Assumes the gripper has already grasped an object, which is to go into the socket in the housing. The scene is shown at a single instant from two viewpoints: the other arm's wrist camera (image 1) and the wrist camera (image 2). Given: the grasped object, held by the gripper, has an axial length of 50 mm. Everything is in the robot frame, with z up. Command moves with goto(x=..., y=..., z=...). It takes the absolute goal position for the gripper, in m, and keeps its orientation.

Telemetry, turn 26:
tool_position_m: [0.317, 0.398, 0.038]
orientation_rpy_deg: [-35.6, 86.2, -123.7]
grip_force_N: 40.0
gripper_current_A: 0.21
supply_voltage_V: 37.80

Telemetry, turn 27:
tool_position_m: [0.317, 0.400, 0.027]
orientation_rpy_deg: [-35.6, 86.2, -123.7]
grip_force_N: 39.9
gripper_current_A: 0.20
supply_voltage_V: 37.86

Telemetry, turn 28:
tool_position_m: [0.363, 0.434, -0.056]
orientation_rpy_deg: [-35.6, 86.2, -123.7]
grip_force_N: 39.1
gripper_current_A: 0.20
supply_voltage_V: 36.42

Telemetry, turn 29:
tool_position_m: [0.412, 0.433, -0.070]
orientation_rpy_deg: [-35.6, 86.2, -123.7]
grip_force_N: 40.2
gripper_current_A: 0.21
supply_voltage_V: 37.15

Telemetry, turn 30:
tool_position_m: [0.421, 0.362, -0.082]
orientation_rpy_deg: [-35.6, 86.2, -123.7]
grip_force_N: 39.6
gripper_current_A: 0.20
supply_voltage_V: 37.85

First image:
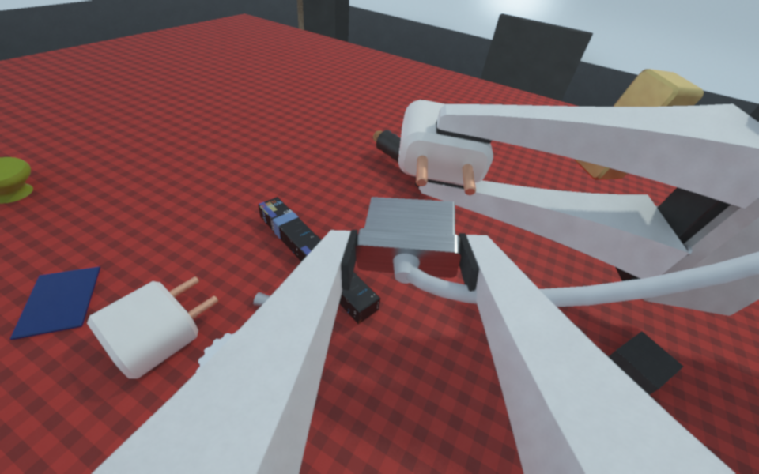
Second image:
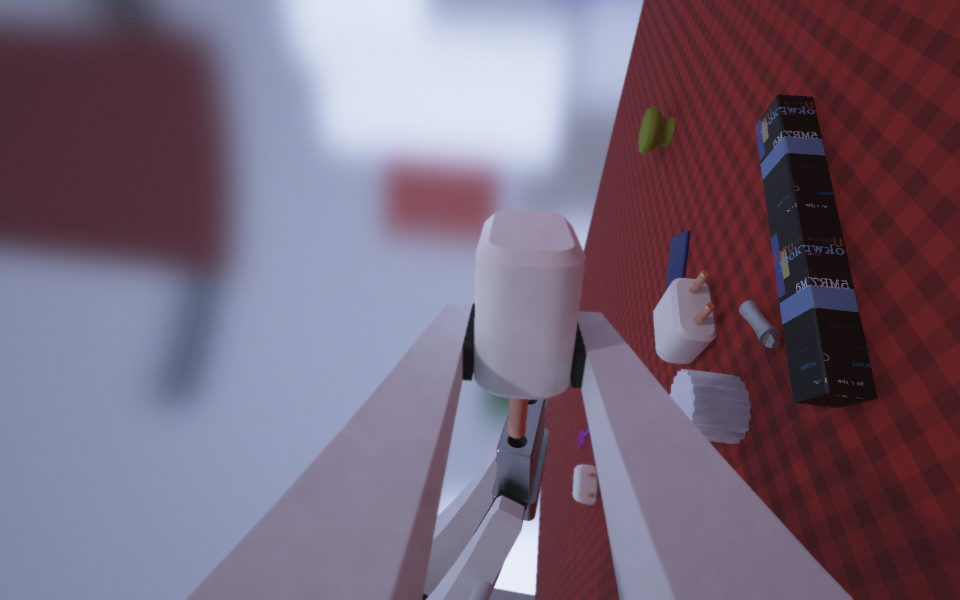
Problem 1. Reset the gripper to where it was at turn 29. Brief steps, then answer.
Now at [0.421, 0.362, -0.082]
Move by [-0.009, 0.071, 0.012]
x: 0.421 - 0.009 = 0.412
y: 0.362 + 0.071 = 0.433
z: -0.082 + 0.012 = -0.070
=> goto(x=0.412, y=0.433, z=-0.070)
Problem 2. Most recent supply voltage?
37.85 V
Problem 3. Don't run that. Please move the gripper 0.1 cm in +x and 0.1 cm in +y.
goto(x=0.422, y=0.363, z=-0.082)
